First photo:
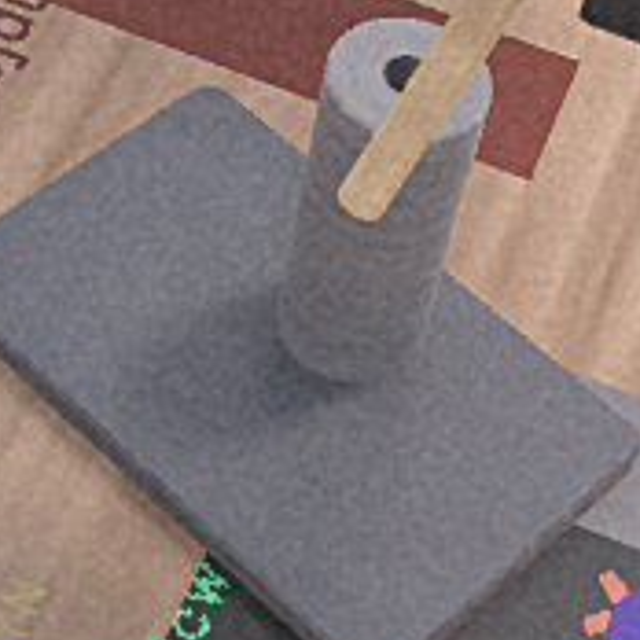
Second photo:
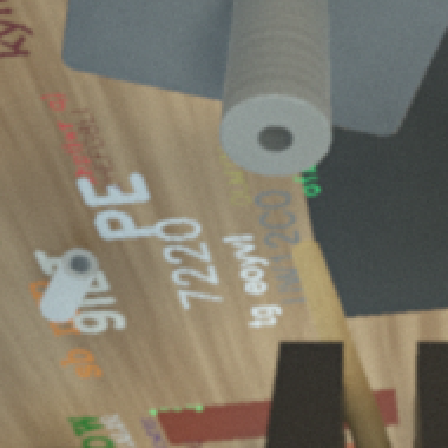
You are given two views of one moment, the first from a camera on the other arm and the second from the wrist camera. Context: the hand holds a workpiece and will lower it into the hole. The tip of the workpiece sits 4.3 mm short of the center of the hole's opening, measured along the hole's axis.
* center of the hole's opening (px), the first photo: [409, 75]
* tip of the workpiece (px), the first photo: [360, 201]
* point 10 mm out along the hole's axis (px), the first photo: [426, 5]
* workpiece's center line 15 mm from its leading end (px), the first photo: [433, 90]
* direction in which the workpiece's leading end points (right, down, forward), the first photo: [-0.42, 0.68, 0.60]
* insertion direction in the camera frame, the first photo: [-0.14, 0.66, 0.73]
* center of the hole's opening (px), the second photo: [275, 139]
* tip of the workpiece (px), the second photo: [305, 251]
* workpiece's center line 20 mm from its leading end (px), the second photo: [334, 335]
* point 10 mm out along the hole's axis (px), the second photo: [273, 187]
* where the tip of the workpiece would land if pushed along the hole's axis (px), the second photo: [305, 230]
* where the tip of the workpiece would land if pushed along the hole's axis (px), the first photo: [353, 231]
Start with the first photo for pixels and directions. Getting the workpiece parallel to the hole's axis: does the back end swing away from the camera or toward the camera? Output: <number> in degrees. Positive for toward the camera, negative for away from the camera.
9
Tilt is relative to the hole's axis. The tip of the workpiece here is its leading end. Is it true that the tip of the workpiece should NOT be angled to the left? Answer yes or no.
yes
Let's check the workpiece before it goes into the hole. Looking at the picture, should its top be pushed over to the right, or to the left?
Left
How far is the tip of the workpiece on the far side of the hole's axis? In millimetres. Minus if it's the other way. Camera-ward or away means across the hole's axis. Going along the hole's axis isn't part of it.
-21
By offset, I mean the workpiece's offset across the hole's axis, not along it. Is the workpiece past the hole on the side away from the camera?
No
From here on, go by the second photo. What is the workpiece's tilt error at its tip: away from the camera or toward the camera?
The tip is off by 13° away from the camera.
